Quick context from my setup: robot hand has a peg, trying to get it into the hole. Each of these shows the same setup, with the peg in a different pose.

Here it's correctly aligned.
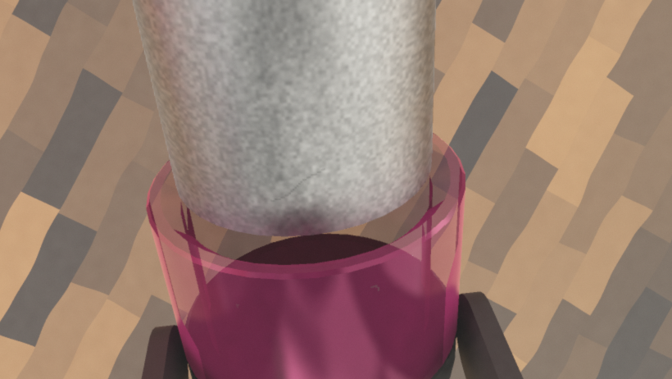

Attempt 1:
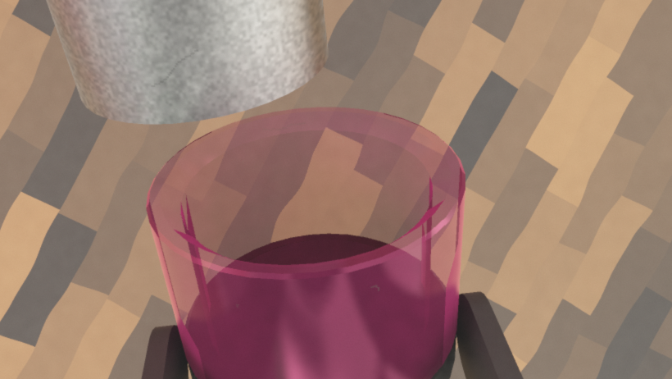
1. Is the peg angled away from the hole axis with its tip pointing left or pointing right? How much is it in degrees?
Right, 2.2 deg
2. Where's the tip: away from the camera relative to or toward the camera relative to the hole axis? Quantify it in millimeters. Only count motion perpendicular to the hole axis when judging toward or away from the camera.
Away, 9.8 mm
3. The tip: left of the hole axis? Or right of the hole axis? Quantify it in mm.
Left, 10.0 mm
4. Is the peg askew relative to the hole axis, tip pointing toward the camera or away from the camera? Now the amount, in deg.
Away, 0.4 deg
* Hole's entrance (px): (304, 173)

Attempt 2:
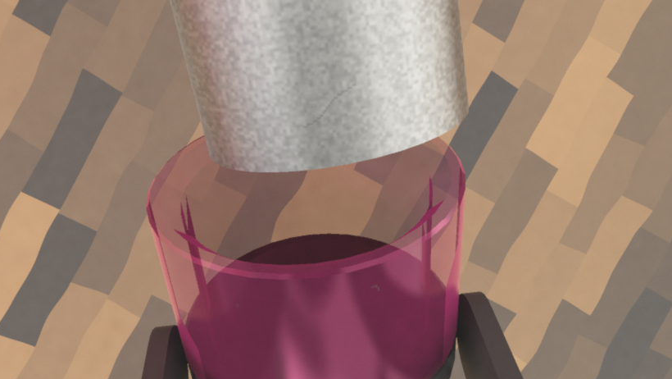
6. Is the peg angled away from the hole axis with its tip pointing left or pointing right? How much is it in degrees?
Right, 5.8 deg
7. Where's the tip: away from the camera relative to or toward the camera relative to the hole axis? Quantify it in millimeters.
Away, 1.0 mm
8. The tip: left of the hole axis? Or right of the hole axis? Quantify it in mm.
Right, 4.4 mm
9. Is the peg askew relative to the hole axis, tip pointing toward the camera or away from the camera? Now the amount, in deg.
Toward, 12.4 deg
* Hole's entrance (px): (304, 173)

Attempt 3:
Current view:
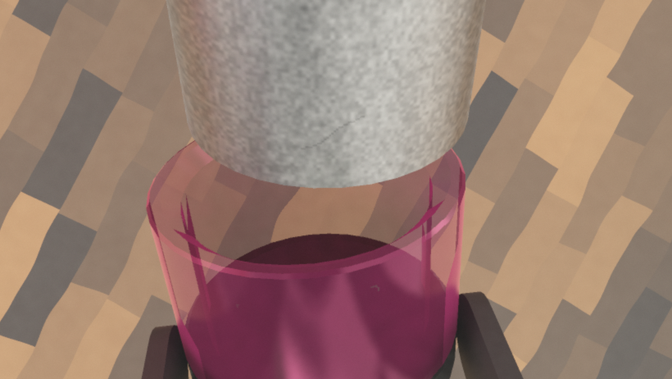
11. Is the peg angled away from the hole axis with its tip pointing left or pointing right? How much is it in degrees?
Left, 3.0 deg
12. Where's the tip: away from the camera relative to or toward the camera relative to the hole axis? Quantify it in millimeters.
Toward, 2.2 mm
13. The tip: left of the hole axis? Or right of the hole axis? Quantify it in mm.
Right, 3.3 mm
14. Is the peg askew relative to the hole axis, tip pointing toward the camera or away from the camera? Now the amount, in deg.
Away, 5.8 deg
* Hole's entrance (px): (304, 173)

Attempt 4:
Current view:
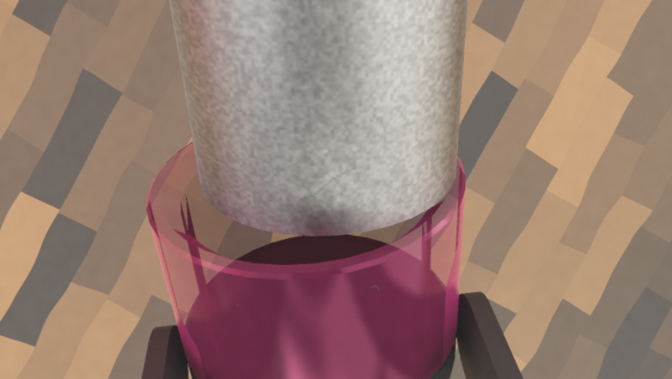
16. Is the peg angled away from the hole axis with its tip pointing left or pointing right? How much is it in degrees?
Left, 1.5 deg
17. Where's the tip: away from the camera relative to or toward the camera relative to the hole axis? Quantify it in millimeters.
Toward, 0.1 mm
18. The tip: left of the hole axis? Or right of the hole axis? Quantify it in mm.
Right, 2.9 mm
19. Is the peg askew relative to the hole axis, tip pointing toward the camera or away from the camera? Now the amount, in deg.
Toward, 2.6 deg
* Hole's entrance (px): (304, 173)

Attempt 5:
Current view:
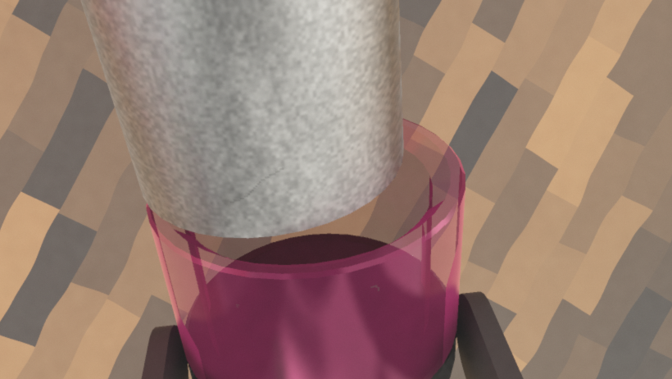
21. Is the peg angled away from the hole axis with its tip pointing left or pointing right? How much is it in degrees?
Right, 1.8 deg
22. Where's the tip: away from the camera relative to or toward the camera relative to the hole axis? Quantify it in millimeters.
Toward, 1.3 mm
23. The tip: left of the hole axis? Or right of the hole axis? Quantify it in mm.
Left, 3.6 mm
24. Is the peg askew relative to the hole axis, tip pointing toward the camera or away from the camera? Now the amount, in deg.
Away, 1.3 deg
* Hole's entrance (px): (304, 173)

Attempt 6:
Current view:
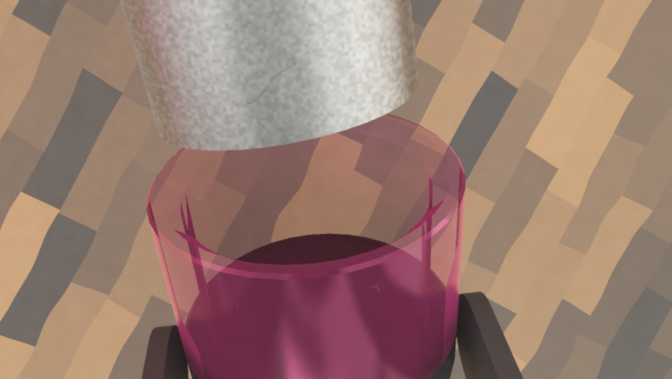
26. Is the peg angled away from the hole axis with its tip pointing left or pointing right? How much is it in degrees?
Right, 4.6 deg
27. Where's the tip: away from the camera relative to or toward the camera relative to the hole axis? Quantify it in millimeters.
Away, 2.2 mm
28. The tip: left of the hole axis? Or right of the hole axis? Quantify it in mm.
Left, 1.1 mm
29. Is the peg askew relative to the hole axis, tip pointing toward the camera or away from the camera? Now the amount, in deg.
Toward, 8.8 deg
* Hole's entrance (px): (304, 173)

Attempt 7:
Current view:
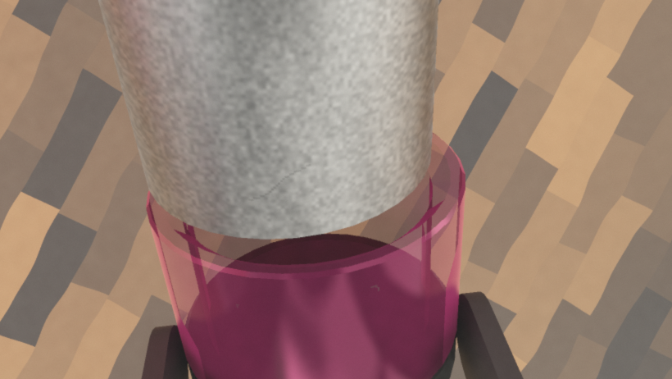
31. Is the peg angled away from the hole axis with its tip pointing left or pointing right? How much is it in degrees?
Left, 0.5 deg
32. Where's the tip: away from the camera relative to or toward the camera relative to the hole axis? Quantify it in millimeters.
Toward, 6.0 mm
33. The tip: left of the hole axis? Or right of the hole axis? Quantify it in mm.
Left, 1.5 mm
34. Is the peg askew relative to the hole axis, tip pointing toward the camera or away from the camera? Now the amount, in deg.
Away, 2.5 deg
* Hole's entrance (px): (304, 173)
